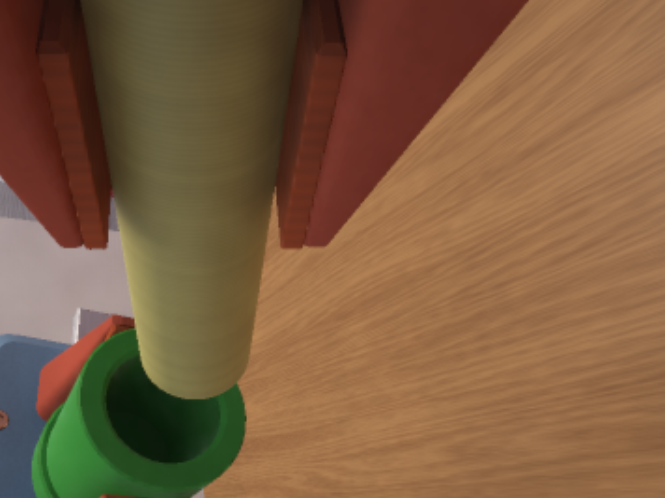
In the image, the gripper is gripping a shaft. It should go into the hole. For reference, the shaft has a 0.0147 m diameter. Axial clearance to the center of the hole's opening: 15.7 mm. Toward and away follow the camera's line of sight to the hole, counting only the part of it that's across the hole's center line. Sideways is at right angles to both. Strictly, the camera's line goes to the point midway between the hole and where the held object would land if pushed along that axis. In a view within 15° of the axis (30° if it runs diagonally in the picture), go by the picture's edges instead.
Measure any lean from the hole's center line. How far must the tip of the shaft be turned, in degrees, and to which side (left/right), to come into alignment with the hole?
18.3 degrees, left

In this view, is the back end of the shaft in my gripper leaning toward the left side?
Yes

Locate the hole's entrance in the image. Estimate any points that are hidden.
[166, 403]

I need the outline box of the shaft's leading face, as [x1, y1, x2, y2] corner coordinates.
[140, 305, 249, 398]

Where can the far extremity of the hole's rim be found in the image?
[197, 365]

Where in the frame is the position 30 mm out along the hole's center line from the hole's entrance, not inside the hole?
[252, 302]

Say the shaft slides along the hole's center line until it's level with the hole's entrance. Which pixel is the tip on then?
[158, 397]
